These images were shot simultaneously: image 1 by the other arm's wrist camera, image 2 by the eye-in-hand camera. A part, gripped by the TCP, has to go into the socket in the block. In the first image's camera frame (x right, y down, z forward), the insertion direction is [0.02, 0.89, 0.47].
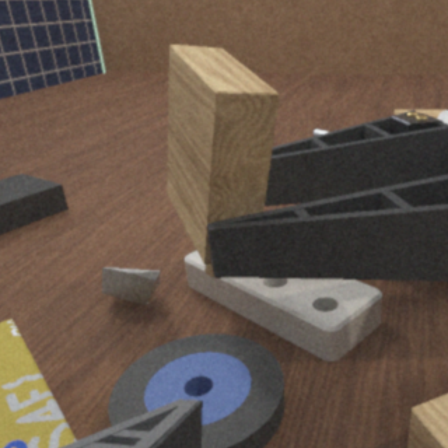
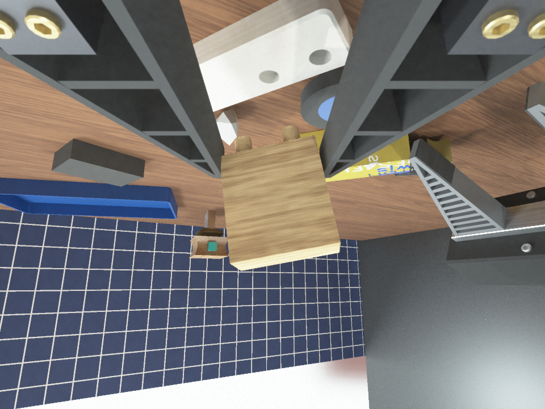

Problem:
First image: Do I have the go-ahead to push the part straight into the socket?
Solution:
Not yet. Tilt the part's back end 10° left and 7° farther from the camera, pivoting on its tip. Twist it 22° counterclockwise, as seen from its back end. Move the part 32.2 mm right and 6.6 mm closer to the camera. Then slide it straight in.
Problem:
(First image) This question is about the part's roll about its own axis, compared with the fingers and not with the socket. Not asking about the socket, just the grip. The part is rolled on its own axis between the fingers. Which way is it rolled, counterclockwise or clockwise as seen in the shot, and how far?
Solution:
Counterclockwise, 10°
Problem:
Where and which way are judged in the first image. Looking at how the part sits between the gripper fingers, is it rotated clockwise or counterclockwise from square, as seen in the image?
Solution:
Counterclockwise
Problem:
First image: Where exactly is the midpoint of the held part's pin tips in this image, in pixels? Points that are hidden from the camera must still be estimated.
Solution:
(206, 251)
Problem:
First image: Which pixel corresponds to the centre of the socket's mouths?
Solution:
(299, 292)
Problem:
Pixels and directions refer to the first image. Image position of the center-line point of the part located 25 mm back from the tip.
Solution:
(211, 189)
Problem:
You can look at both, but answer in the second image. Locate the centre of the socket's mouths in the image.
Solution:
(293, 67)
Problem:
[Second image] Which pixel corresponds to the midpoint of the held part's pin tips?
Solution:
(266, 134)
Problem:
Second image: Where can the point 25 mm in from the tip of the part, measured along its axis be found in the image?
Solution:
(273, 178)
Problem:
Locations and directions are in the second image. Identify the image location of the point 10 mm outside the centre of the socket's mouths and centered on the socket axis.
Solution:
(294, 88)
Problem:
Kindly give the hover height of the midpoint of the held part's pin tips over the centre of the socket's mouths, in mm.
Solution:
16.4
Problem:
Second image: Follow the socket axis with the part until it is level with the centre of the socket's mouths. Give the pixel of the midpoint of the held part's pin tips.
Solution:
(266, 106)
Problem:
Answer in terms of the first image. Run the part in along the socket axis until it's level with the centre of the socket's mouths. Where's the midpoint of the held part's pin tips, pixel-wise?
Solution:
(211, 290)
